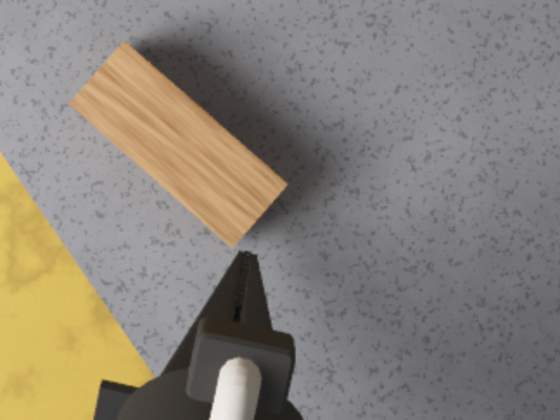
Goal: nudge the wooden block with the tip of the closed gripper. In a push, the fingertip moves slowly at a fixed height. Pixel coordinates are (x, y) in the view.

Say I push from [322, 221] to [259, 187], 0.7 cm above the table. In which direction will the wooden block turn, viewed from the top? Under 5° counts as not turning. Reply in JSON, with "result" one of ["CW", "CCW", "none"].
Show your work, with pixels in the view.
In the view, it goes mostly left.
The center of mass is at [179, 143].
The push's line passes through the center of mass.
Pushing left, through the center of mass, slides it with almost no turn.
Answer: {"result": "none"}
